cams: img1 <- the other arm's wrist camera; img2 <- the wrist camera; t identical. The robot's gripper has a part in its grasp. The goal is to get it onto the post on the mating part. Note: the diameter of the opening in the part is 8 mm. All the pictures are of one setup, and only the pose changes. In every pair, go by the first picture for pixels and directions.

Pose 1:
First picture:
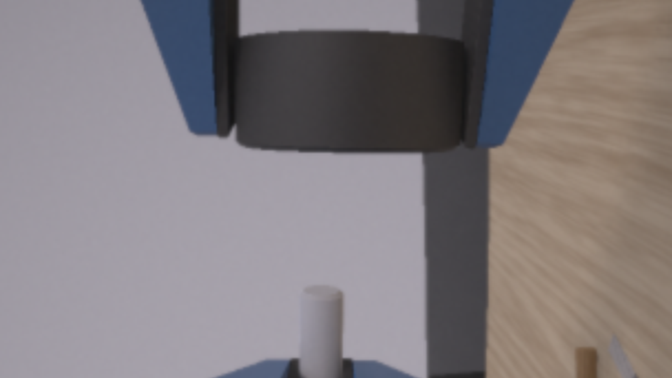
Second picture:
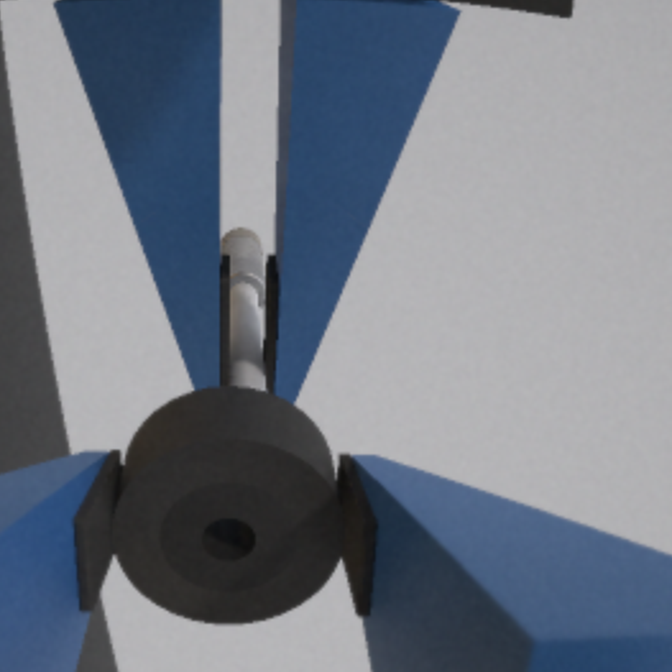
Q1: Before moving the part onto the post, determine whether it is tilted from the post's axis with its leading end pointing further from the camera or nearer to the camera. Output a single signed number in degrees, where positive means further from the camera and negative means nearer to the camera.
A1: 0
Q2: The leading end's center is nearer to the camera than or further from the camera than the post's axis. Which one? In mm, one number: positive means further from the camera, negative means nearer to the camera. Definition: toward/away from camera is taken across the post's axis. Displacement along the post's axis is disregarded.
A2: -2
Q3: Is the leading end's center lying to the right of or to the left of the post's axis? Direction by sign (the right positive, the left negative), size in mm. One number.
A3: +4
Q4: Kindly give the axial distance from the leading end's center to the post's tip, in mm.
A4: 24 mm

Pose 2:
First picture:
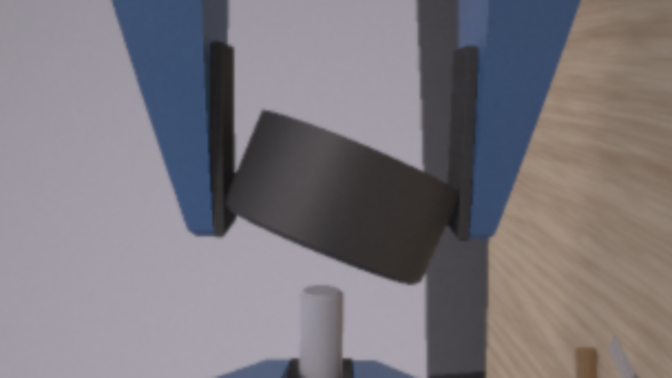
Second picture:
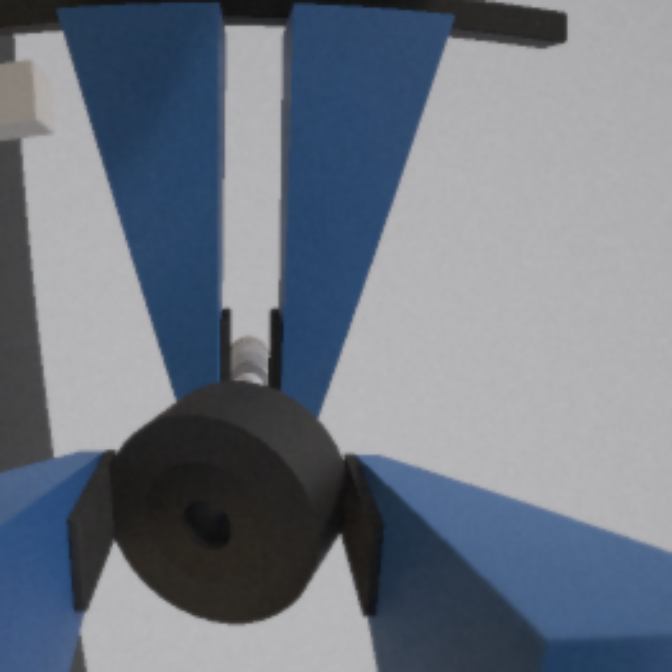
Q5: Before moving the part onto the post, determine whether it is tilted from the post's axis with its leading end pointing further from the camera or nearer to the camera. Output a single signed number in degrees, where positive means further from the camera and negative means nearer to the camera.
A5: -7
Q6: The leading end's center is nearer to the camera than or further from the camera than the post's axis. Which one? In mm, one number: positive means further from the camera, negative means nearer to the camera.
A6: 0
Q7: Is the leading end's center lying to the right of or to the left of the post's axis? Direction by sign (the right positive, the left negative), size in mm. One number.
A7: 0
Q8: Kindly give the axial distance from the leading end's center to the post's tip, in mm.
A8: 8 mm

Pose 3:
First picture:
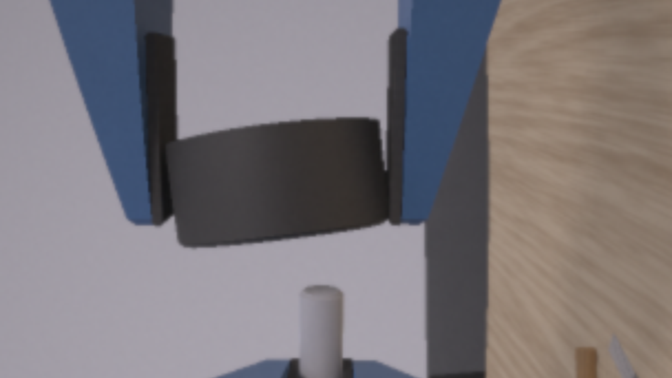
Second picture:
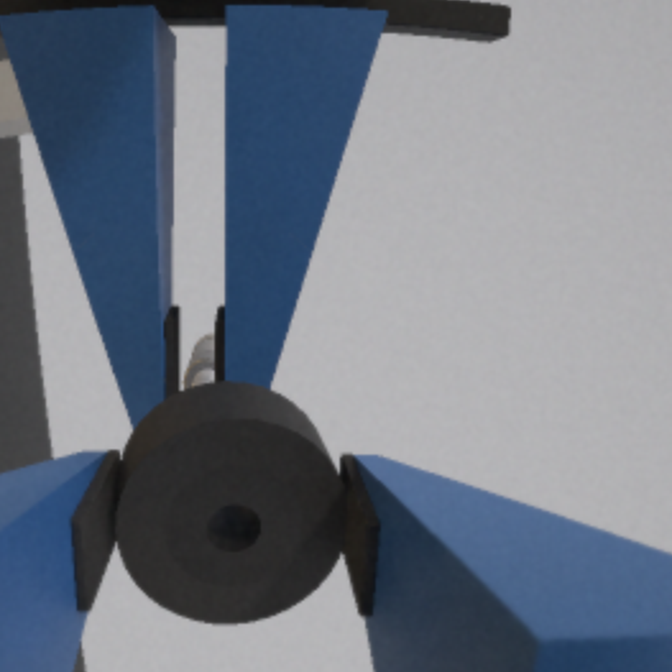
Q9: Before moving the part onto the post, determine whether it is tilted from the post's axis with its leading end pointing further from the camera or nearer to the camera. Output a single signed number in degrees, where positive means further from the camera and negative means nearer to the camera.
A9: -7
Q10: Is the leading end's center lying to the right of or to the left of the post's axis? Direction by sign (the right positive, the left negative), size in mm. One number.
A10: -6
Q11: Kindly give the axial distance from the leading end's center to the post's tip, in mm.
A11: 10 mm

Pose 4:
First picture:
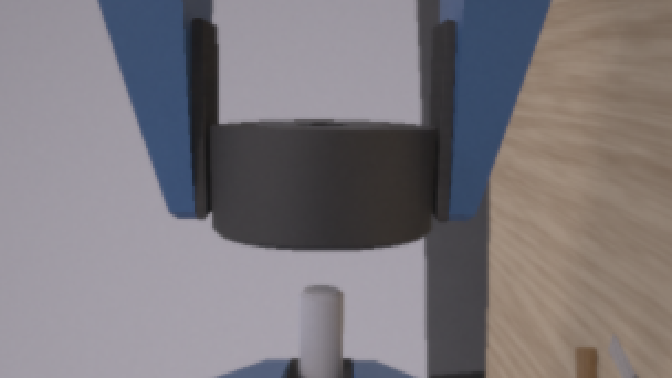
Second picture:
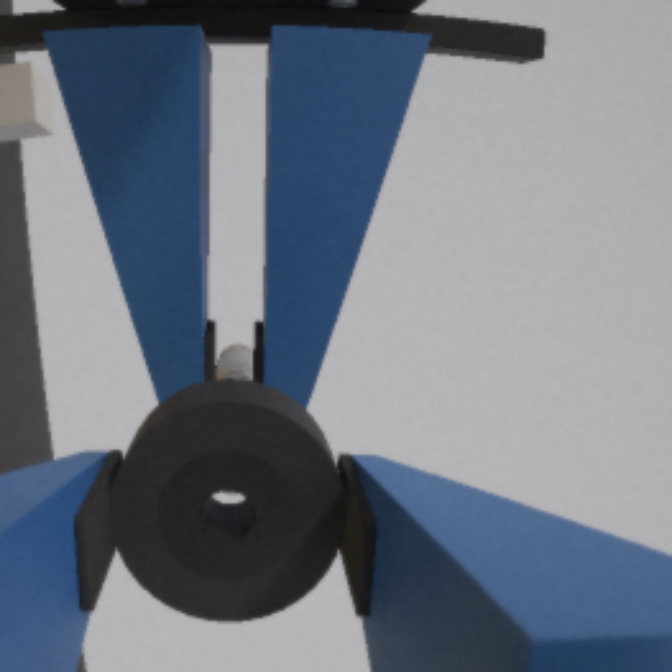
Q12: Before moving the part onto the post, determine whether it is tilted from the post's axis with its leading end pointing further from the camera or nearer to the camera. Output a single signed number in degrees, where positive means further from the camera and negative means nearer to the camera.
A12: 0
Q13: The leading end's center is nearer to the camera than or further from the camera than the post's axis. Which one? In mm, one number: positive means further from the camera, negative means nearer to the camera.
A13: -3
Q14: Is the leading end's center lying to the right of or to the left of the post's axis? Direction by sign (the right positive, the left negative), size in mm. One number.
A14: 0
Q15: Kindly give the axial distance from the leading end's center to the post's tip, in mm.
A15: 11 mm

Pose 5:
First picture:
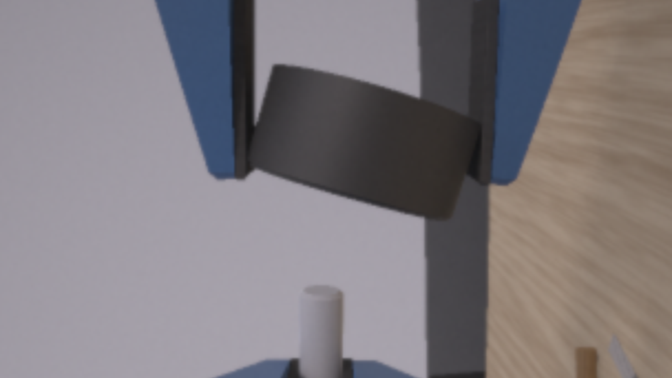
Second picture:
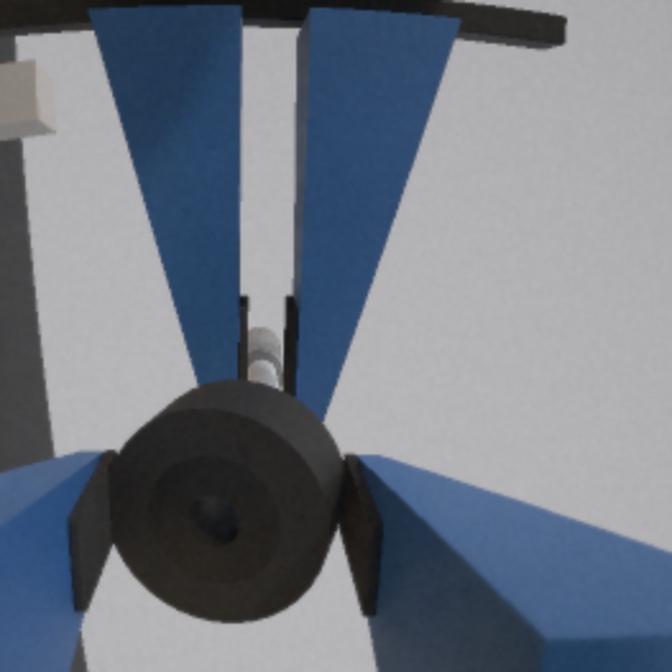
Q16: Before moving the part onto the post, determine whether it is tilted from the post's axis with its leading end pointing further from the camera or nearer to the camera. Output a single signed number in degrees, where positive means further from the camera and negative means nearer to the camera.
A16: -4
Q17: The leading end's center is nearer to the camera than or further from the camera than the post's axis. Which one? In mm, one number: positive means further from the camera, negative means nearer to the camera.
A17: +2
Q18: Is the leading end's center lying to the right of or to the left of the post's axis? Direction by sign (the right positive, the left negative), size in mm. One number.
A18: +4
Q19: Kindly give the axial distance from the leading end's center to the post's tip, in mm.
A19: 16 mm
